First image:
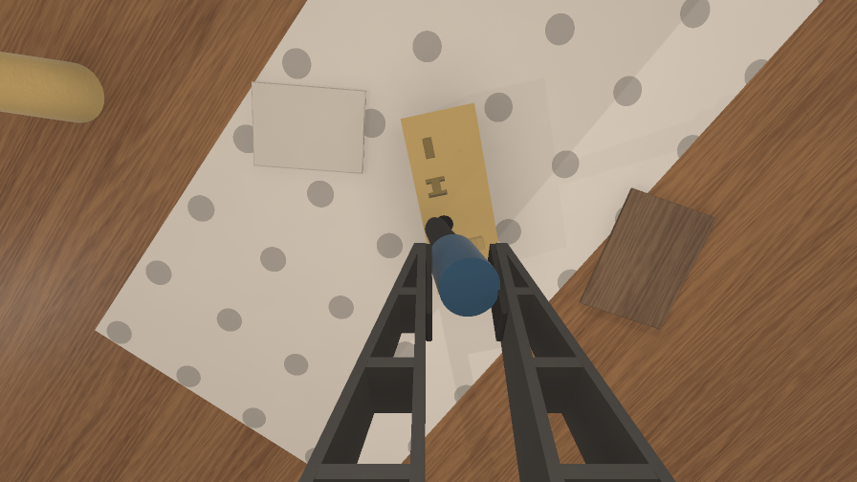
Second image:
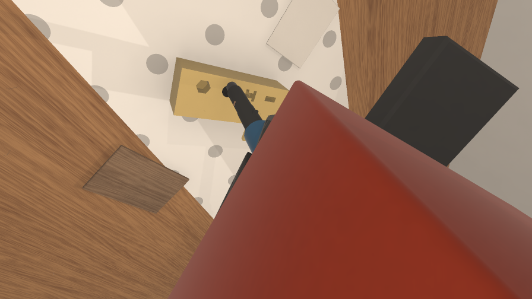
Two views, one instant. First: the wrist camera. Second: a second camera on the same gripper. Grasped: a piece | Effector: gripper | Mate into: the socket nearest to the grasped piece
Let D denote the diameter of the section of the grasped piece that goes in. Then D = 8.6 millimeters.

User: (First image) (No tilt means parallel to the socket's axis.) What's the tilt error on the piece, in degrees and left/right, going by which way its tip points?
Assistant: 6° left
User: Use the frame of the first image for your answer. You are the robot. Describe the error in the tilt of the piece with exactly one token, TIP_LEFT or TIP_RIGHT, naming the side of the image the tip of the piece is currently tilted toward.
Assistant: TIP_LEFT
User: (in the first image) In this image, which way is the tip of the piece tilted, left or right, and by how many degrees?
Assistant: Left, 6 degrees
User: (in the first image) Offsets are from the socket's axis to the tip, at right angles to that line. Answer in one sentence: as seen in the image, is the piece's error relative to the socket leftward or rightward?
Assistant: Its error is leftward.
